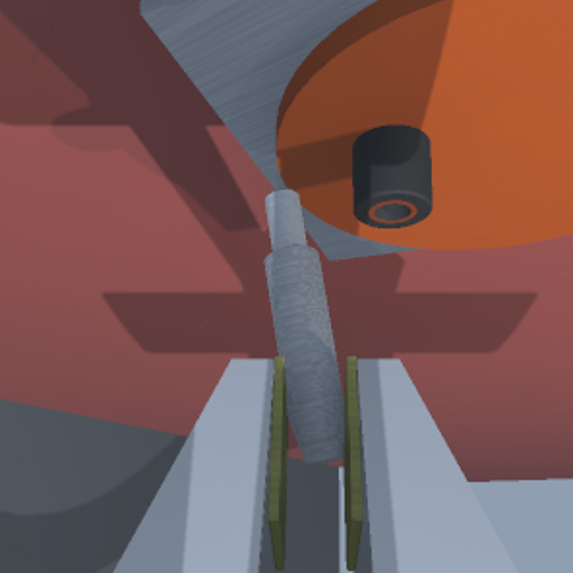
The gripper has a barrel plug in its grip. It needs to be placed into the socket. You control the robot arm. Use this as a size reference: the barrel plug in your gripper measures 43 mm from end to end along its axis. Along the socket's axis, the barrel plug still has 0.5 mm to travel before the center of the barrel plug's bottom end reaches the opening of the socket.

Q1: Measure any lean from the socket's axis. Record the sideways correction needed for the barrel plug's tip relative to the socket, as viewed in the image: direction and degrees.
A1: Right, 9°
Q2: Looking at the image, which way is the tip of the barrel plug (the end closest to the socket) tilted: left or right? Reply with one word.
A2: left
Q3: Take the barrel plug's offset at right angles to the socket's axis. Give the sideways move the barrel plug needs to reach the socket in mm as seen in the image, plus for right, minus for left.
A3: +18.3 mm
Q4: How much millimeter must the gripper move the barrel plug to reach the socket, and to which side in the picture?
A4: 18.3 mm to the right
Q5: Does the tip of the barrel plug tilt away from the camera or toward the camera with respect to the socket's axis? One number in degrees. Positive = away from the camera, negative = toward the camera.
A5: 0
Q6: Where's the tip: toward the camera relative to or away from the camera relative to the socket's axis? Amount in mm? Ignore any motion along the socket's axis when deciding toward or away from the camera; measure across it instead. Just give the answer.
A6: toward, 7.8 mm
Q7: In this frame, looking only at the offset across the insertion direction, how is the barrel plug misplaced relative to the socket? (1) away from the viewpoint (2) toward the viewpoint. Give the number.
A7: 2
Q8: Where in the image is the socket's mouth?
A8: [392, 212]
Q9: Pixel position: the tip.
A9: [281, 194]
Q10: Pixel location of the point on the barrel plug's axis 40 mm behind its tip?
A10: [321, 439]
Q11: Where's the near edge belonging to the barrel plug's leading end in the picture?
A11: [280, 187]
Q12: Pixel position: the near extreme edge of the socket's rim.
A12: [394, 203]
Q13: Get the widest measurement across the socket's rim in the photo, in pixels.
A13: 37 px
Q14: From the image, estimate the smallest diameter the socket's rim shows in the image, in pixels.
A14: 17 px
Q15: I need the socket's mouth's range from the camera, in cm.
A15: 11.9 cm
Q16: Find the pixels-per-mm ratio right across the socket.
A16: 5.9
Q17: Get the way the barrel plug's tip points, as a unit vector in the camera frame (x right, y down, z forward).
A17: [-0.16, -0.97, 0.19]
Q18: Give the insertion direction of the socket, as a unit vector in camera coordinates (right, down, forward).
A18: [0.00, -0.98, 0.19]
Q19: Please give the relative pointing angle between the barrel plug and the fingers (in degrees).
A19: 24 deg
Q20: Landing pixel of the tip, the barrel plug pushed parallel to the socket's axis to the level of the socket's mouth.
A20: [281, 191]
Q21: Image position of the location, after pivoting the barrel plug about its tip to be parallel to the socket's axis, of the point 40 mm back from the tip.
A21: [278, 443]
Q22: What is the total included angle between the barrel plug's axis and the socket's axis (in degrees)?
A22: 9 deg
